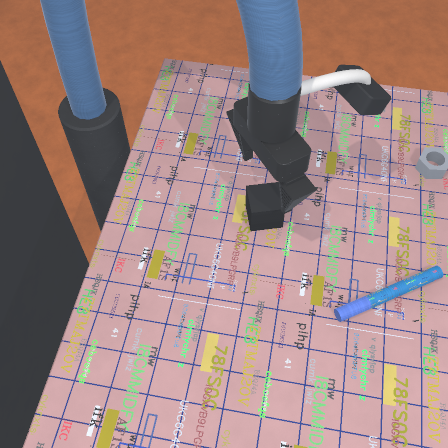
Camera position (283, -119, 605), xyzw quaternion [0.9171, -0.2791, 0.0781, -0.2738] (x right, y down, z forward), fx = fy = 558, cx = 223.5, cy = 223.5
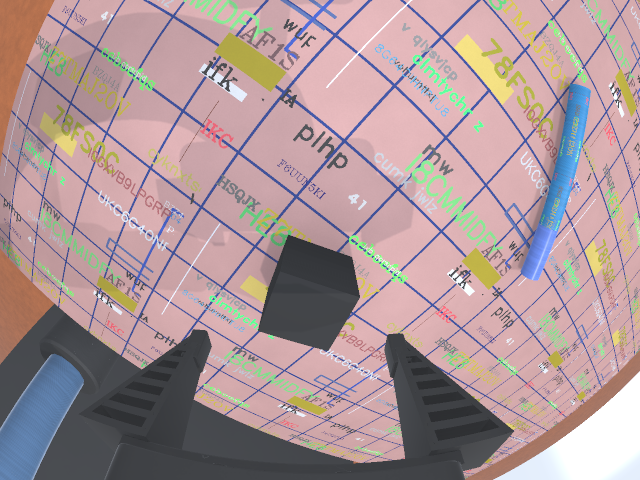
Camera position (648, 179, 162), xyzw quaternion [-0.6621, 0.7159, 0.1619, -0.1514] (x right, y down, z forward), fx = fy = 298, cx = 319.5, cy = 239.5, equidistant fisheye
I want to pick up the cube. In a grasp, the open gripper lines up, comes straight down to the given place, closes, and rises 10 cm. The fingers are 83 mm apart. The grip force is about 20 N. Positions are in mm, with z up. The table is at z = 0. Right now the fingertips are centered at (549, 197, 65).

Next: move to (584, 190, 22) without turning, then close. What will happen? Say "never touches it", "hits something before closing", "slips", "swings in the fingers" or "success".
never touches it
